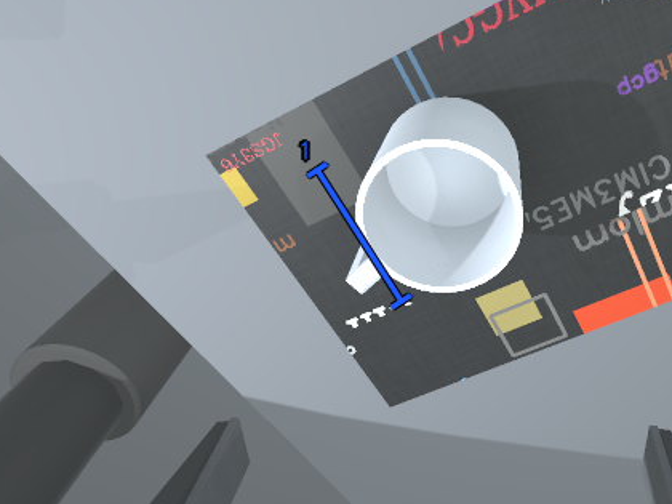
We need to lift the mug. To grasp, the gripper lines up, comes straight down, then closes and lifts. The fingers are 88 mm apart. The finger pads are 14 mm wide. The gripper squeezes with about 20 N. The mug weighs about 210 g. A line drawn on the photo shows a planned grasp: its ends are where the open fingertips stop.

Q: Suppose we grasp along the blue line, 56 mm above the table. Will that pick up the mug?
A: Yes.
